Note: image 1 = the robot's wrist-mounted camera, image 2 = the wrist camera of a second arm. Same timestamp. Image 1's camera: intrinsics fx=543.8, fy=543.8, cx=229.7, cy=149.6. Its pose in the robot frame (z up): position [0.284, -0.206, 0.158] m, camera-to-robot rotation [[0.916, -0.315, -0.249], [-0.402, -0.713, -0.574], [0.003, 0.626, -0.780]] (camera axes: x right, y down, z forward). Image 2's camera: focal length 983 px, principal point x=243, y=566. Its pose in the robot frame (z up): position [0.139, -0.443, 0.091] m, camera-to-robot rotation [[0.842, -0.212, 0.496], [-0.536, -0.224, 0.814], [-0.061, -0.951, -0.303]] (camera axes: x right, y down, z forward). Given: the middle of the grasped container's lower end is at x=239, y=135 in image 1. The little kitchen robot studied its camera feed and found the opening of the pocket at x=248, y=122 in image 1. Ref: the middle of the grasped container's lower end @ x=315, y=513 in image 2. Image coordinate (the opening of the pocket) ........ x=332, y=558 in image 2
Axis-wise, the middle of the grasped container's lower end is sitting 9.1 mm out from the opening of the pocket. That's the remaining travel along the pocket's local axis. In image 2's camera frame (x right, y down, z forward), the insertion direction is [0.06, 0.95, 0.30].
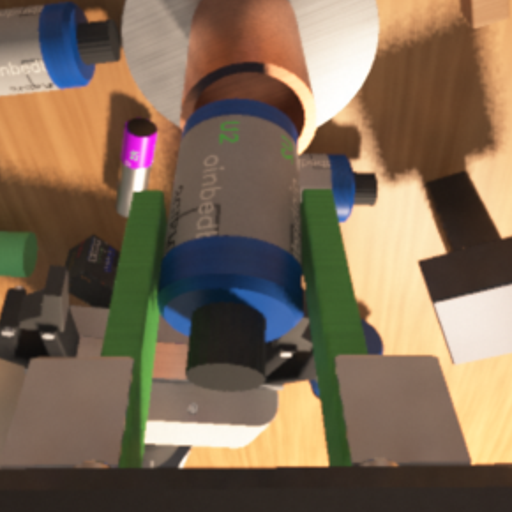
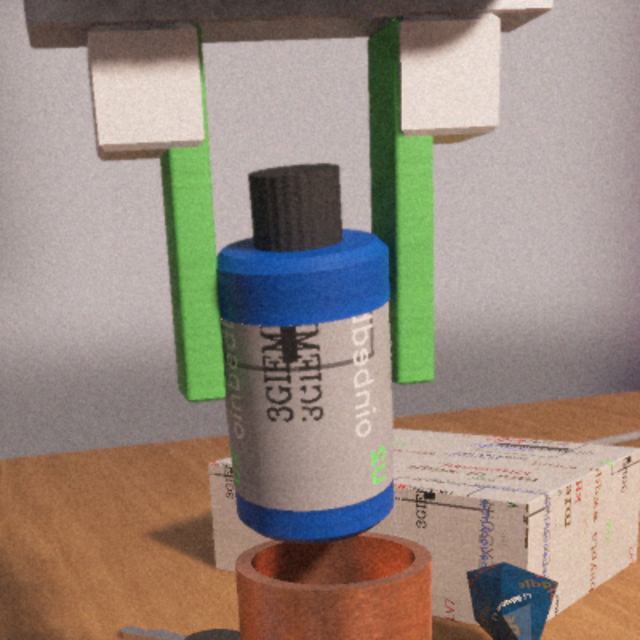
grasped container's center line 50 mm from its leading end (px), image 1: x=229, y=309
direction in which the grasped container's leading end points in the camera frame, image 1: [0.06, -0.75, 0.66]
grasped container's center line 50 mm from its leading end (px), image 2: x=299, y=255
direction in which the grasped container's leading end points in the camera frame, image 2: [0.09, 0.88, 0.47]
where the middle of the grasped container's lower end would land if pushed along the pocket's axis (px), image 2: x=317, y=556
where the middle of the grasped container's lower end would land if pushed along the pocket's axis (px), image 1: x=239, y=116
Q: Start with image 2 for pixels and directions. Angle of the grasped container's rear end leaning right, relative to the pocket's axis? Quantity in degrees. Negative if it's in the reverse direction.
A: -1
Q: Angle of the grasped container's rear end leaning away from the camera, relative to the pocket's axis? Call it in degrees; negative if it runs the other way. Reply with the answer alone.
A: -10
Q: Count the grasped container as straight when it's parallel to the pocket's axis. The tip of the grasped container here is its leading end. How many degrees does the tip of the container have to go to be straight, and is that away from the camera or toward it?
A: 10°, toward the camera
